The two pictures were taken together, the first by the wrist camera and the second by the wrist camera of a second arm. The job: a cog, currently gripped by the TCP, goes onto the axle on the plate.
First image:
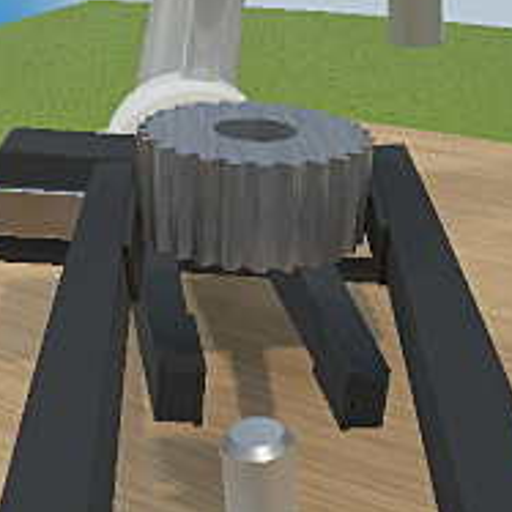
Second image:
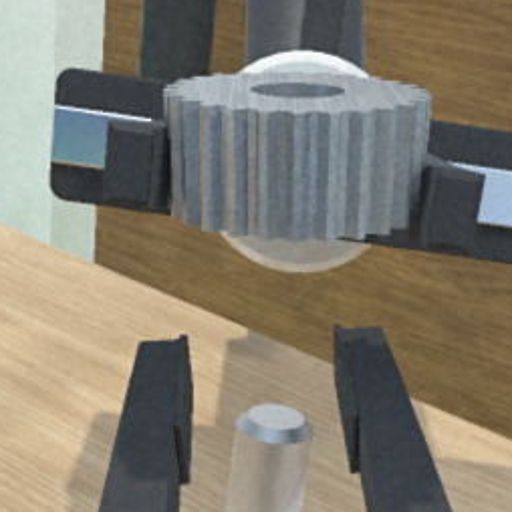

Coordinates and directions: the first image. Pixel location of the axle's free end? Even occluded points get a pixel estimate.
(256, 431)

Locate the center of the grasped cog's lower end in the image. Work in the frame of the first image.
(250, 226)

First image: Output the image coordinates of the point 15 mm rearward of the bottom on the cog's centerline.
(255, 141)

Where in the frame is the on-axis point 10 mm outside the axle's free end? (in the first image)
(252, 385)

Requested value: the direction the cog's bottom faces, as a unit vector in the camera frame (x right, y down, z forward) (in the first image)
[-0.06, 0.91, 0.40]

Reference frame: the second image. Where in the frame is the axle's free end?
(276, 416)

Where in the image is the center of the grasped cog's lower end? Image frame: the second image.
(295, 206)

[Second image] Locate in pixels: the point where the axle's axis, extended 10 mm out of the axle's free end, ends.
(283, 364)

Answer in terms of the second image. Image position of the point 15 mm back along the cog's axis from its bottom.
(297, 105)

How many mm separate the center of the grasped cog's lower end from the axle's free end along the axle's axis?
38.3 mm

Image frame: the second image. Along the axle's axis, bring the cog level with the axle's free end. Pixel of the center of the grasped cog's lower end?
(265, 427)

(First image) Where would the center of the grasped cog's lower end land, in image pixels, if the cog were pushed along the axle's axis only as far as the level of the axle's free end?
(263, 416)

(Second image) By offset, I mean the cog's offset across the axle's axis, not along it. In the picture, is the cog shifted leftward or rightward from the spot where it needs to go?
It's shifted leftward.

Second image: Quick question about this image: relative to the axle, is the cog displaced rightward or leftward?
It's displaced leftward.

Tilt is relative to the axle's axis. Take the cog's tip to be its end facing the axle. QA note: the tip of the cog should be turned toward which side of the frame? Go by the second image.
Left

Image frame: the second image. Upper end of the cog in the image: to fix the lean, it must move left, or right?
right

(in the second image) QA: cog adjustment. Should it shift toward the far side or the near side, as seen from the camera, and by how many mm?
Far side, 5.0 mm

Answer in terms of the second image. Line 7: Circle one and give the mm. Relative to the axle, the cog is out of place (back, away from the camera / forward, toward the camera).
Forward, toward the camera, 5.0 mm
